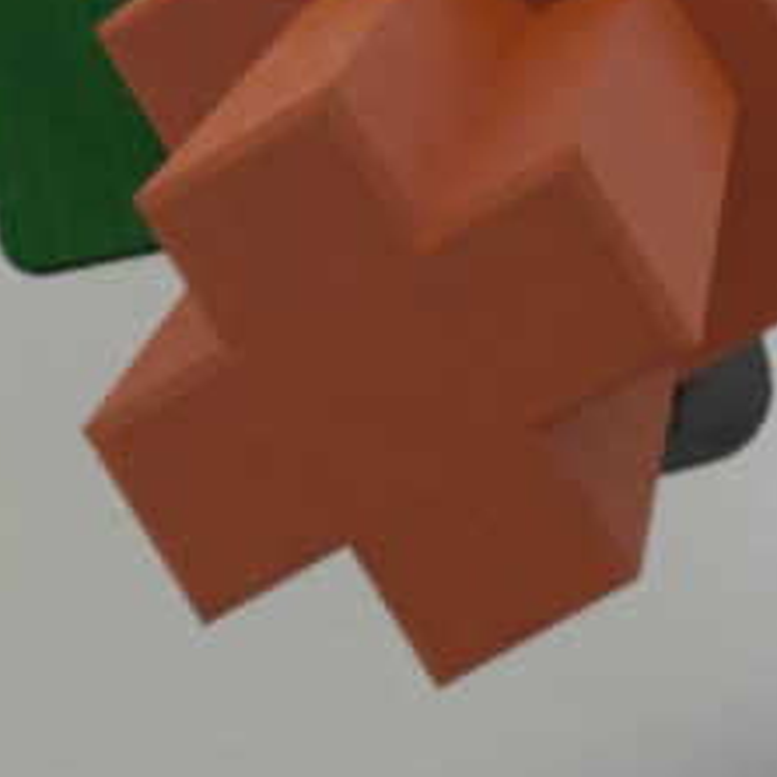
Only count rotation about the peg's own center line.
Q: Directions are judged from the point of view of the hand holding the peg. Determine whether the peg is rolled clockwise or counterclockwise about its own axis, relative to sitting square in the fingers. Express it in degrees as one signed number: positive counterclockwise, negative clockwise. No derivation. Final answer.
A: -17.1

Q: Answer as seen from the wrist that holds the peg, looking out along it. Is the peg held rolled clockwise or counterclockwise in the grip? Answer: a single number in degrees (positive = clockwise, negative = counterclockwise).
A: 17.1

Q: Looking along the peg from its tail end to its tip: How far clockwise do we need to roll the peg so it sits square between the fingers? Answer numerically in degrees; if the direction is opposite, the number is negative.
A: -17.1

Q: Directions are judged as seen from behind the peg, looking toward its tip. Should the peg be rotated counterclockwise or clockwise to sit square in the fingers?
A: counterclockwise
